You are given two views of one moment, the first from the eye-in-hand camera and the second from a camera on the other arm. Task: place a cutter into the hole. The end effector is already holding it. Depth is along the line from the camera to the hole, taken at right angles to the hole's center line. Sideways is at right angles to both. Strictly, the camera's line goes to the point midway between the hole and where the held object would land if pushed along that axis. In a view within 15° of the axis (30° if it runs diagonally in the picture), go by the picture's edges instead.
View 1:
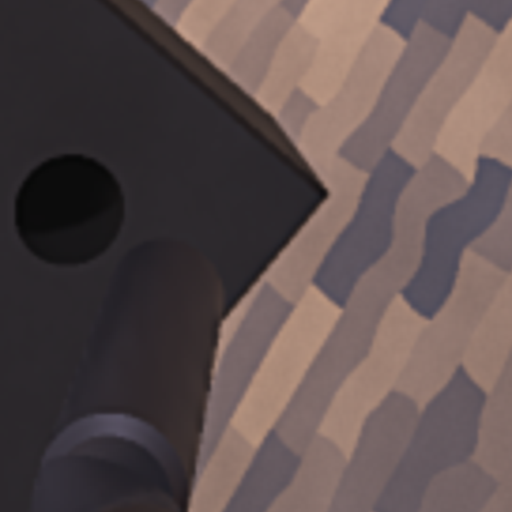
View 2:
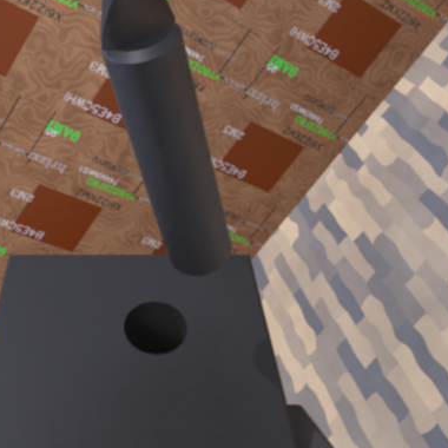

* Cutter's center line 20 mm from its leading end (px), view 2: x=164, y=123
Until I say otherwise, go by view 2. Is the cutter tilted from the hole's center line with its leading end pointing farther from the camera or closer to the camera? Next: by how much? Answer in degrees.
8° farther
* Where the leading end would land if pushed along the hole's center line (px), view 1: x=141, y=236
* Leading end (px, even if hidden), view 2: x=200, y=252
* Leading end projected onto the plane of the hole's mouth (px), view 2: x=196, y=314
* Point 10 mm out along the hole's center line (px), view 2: x=157, y=265
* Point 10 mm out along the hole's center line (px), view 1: x=88, y=265
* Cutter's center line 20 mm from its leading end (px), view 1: x=134, y=414
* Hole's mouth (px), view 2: x=155, y=326
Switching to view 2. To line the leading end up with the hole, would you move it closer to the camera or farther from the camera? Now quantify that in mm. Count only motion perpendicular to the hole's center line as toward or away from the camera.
2.4 mm closer
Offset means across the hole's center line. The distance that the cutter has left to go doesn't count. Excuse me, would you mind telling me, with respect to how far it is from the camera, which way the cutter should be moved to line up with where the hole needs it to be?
Nearer the camera
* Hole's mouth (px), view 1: x=69, y=210
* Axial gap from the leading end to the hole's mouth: 10.2 mm
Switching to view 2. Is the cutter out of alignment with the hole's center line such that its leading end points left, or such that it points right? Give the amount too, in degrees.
13° right
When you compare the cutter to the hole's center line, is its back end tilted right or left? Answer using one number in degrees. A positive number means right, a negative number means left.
-13
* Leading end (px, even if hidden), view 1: x=167, y=295
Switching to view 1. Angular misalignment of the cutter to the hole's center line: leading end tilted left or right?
Right
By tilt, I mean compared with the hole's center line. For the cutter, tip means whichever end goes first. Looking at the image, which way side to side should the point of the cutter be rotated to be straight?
Left
